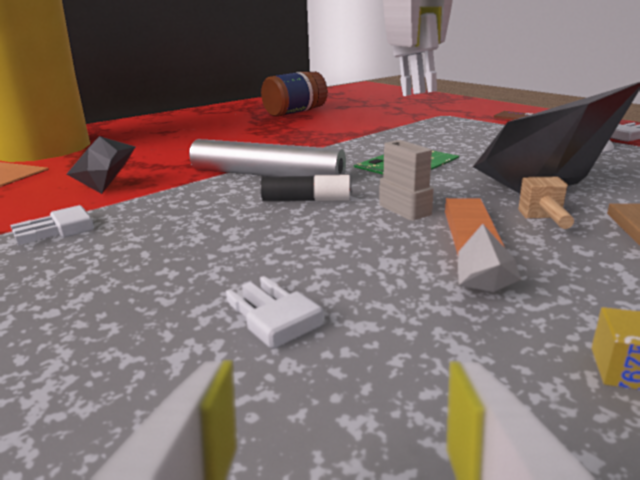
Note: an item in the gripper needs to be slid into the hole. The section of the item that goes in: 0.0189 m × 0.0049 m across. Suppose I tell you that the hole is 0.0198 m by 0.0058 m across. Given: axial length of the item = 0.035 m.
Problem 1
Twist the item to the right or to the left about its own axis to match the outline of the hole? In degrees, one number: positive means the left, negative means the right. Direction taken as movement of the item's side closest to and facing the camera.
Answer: +12

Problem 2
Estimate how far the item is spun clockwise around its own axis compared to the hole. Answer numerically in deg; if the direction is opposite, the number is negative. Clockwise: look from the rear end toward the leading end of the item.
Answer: -12

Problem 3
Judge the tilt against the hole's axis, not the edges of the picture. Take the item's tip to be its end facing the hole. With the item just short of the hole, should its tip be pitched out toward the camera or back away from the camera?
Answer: Back away from the camera

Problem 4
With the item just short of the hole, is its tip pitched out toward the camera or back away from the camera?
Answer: Out toward the camera

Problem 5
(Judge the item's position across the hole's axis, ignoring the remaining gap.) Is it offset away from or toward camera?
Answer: Away

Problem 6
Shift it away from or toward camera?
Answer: Toward

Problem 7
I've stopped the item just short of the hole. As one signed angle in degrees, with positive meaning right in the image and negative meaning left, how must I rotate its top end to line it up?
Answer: 8°

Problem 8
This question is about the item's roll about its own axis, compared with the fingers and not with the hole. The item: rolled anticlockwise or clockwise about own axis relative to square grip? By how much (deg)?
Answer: anticlockwise, 12°

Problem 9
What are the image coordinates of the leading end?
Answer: [419, 93]

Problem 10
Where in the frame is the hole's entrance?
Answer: [407, 146]

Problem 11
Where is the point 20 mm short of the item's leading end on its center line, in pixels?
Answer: [415, 51]

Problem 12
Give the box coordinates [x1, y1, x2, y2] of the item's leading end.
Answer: [403, 90, 437, 96]

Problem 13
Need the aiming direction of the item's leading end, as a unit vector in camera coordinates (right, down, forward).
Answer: [0.15, 0.96, 0.25]

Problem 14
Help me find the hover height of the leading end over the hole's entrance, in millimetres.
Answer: 25.4 mm

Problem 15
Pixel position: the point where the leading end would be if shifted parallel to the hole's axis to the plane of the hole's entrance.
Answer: [417, 144]

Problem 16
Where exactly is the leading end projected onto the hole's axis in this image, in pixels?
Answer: [409, 95]
